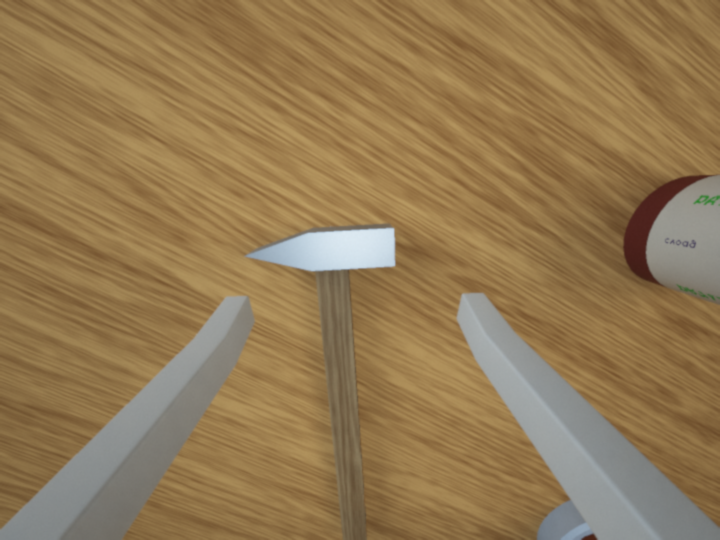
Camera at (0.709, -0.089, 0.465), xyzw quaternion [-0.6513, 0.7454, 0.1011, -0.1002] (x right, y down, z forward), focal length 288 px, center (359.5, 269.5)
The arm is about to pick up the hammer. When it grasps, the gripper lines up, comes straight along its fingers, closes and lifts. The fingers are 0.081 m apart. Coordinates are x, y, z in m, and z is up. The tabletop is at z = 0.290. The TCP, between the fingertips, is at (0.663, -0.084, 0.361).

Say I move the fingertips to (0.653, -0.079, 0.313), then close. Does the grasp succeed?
No
